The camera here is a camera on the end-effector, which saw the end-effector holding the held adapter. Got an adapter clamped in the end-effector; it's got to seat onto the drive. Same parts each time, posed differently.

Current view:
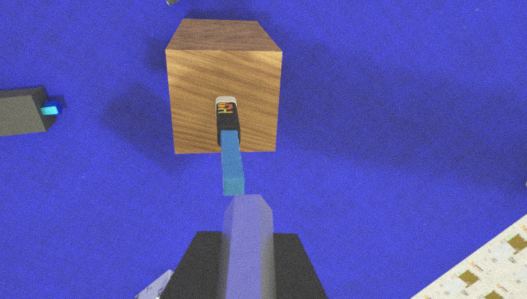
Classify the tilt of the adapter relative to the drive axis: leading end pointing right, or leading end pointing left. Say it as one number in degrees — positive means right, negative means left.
7
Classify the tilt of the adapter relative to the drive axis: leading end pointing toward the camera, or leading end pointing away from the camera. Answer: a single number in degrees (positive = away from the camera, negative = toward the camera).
-2

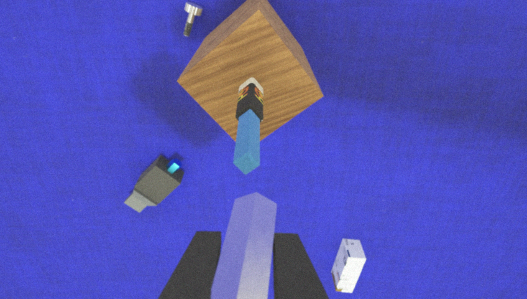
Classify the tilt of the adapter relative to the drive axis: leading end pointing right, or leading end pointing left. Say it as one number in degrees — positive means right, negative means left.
6
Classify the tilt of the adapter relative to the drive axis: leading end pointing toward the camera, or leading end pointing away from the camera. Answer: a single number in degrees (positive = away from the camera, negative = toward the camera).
-3

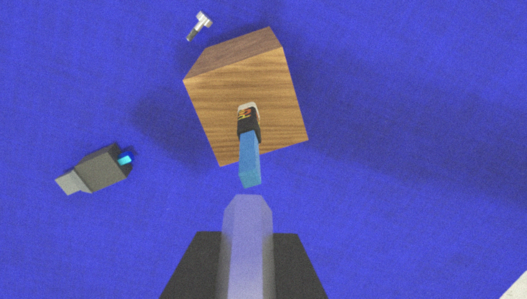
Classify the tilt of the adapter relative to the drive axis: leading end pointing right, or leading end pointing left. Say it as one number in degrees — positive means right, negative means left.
2
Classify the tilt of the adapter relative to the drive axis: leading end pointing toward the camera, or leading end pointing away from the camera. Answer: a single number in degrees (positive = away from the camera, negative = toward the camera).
-5

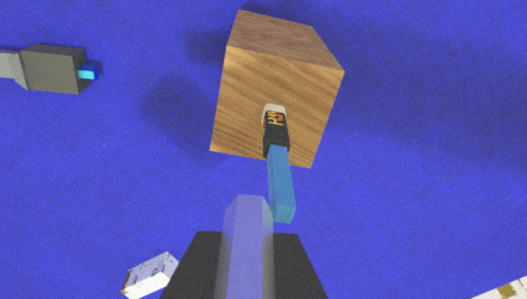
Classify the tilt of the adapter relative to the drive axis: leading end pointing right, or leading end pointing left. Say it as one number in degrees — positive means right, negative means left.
1
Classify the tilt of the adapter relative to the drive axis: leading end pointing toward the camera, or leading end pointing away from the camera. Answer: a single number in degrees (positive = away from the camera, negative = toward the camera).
2

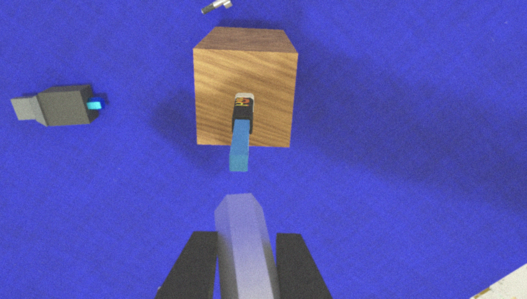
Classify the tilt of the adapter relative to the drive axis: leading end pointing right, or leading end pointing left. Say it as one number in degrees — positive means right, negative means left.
-10
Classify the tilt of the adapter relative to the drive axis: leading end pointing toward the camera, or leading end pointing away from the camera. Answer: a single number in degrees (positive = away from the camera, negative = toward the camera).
-9

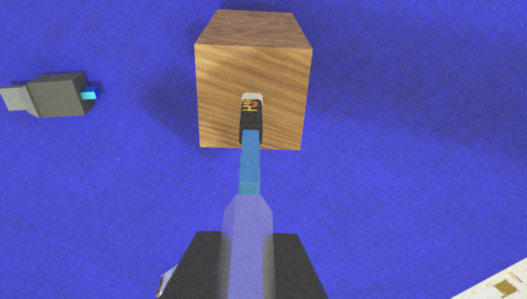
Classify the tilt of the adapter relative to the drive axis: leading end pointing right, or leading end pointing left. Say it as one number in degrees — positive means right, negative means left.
0
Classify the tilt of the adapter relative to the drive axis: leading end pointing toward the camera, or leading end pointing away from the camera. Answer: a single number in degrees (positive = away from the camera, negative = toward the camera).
0

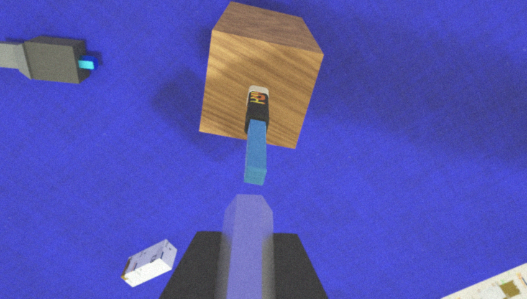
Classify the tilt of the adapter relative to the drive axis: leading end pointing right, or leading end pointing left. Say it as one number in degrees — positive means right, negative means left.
0
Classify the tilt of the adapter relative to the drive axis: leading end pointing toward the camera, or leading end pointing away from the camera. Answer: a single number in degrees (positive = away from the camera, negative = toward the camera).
0

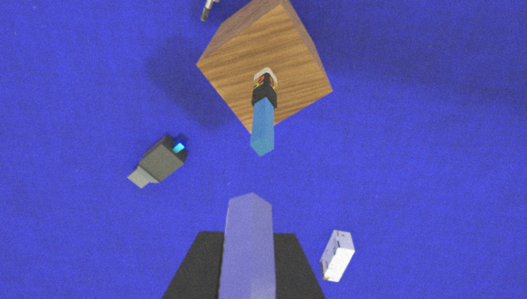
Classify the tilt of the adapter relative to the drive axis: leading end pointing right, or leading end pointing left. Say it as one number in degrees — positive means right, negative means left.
-2
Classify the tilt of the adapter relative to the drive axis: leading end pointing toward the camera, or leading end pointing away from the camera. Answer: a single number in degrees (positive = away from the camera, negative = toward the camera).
1
